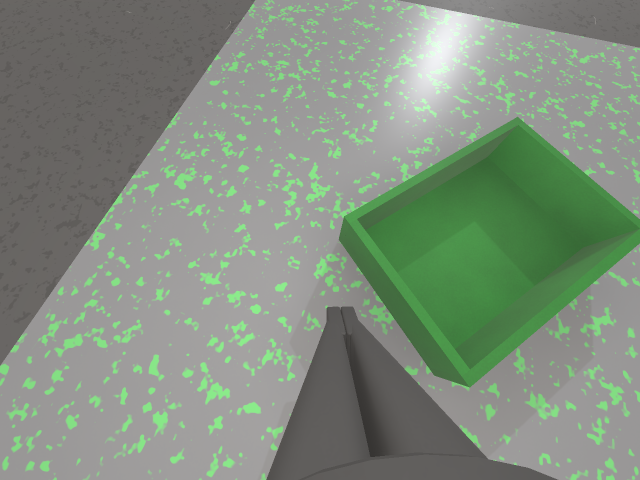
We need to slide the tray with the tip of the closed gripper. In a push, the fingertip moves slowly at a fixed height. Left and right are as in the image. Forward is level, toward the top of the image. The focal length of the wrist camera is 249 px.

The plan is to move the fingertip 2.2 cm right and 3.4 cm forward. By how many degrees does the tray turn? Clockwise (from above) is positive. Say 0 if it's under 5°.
11
